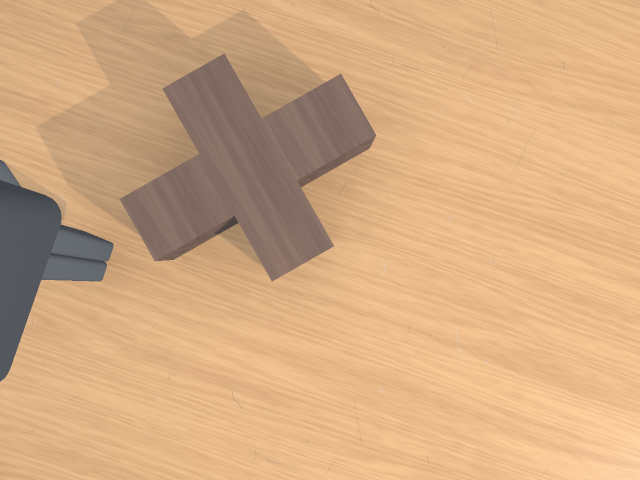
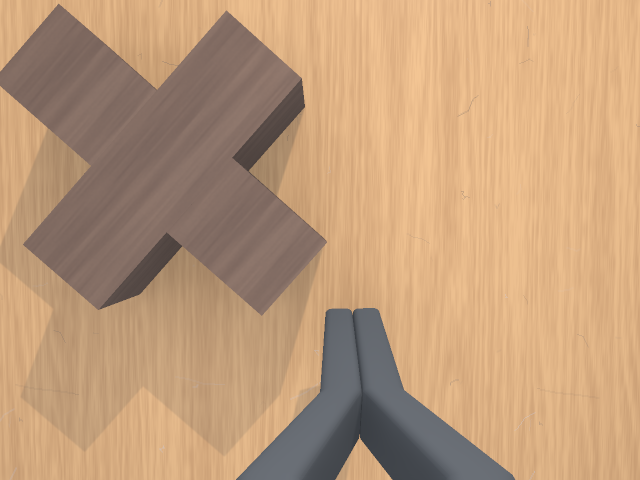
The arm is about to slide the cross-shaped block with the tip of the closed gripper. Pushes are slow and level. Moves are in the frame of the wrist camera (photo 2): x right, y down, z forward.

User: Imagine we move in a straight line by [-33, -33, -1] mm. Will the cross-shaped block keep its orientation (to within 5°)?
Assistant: Yes

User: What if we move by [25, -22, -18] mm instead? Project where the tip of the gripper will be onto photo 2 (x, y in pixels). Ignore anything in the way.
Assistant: [449, 270]

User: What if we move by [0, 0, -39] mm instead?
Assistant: [365, 378]
